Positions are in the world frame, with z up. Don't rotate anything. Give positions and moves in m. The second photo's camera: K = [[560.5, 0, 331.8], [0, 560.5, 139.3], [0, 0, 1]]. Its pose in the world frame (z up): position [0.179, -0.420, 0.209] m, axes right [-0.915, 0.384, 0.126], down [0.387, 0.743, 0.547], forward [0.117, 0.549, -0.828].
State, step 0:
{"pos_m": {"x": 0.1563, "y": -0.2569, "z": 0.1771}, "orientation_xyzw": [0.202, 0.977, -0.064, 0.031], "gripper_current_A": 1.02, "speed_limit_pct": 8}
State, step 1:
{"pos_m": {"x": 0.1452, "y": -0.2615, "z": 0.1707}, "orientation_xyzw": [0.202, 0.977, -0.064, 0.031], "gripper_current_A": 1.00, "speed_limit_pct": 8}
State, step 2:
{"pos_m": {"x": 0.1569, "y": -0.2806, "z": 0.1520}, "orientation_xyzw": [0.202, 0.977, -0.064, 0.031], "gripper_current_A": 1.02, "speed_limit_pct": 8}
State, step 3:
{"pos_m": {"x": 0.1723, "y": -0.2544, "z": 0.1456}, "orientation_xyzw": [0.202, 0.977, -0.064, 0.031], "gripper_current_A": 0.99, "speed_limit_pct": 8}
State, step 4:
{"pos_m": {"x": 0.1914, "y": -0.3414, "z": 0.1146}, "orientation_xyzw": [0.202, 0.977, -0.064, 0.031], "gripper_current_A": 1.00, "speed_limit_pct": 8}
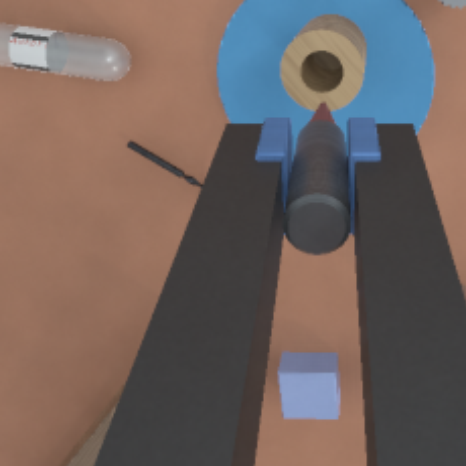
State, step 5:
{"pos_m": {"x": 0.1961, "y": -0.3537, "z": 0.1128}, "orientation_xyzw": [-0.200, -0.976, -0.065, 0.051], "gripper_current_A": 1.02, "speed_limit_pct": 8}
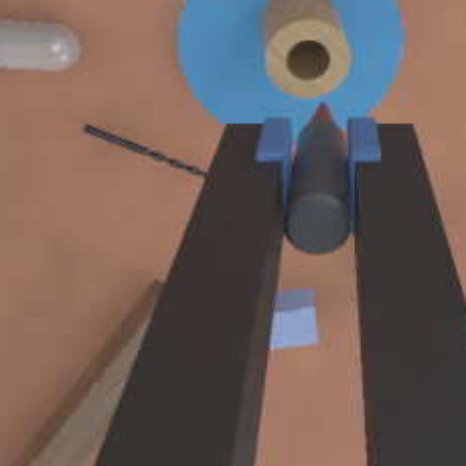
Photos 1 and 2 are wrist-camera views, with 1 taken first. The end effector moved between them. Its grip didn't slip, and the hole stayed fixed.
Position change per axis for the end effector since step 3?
{"x": 0.0238, "y": -0.0993, "z": -0.0328}

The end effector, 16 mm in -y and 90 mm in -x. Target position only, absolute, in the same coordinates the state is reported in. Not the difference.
{"x": 0.1061, "y": -0.3697, "z": 0.1128}
